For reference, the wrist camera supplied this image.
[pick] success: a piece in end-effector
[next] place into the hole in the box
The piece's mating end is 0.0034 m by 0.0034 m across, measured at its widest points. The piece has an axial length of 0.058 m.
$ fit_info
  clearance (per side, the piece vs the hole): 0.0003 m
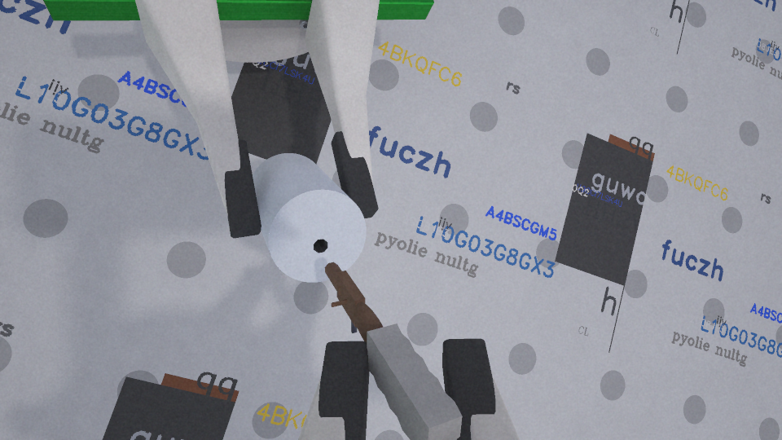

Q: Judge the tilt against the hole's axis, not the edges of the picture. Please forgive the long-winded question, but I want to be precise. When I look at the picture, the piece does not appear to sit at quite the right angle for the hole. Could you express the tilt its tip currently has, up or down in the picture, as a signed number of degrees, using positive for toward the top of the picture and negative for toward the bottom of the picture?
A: +4.3°

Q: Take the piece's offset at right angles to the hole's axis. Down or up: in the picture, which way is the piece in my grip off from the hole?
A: down

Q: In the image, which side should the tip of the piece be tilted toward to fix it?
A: Right
